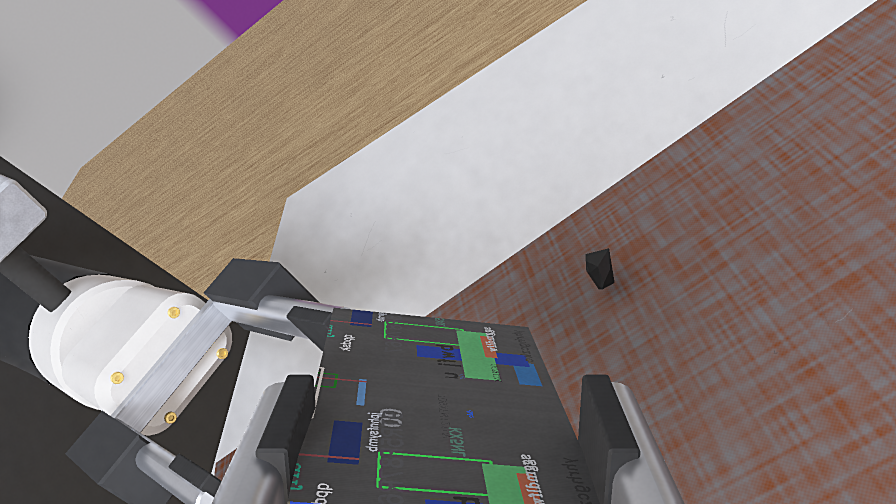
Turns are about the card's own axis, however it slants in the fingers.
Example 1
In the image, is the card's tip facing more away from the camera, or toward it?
Away
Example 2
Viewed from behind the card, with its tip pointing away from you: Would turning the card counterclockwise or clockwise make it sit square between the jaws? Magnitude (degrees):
8 deg counterclockwise
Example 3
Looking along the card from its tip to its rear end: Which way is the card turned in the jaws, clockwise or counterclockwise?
Counterclockwise
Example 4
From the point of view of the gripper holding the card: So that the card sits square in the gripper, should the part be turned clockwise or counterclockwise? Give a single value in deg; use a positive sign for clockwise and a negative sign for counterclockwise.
-8
